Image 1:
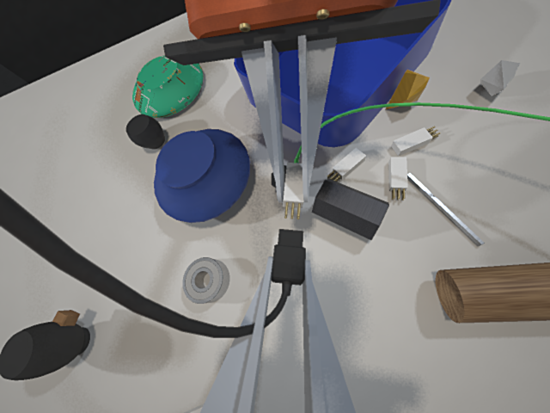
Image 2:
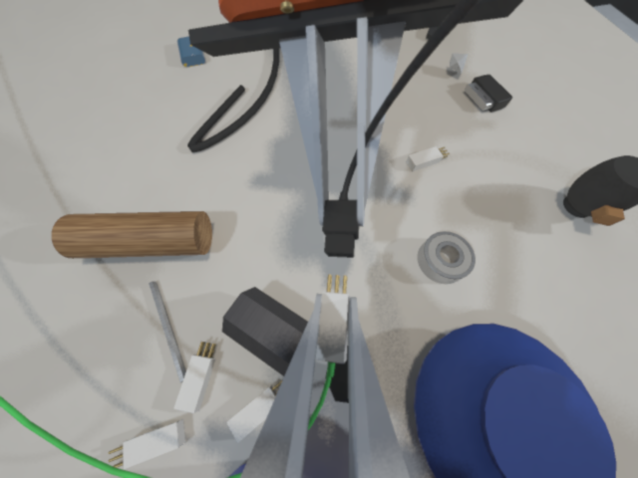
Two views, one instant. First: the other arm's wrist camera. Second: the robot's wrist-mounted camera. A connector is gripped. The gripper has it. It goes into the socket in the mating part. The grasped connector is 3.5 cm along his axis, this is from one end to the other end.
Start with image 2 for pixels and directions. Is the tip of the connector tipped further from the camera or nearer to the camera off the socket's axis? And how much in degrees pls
0.0°

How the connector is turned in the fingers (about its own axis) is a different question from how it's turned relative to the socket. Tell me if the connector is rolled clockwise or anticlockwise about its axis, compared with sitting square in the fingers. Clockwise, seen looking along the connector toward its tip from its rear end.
Anticlockwise

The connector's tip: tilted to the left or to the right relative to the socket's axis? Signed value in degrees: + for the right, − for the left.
0.0

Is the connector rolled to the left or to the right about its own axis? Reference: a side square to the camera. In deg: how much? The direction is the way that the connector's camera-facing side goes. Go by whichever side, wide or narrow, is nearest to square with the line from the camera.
Left, 9.0°

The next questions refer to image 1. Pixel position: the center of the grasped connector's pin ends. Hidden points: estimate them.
(292, 217)

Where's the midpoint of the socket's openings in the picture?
(290, 232)

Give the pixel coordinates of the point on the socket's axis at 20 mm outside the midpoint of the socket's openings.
(293, 200)

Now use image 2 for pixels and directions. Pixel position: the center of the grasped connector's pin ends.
(337, 275)

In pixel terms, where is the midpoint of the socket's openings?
(339, 255)

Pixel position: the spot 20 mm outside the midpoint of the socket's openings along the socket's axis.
(335, 299)

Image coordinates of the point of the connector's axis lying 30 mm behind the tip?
(332, 346)

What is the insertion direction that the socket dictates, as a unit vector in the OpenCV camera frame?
[0.09, -0.96, 0.27]

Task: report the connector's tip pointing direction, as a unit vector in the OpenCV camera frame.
[0.09, -0.96, 0.27]

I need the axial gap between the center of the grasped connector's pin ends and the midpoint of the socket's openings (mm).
9.2 mm

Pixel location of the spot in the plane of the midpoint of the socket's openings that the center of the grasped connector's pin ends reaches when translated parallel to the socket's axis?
(339, 255)

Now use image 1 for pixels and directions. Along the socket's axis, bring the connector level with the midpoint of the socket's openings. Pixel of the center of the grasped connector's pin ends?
(290, 232)
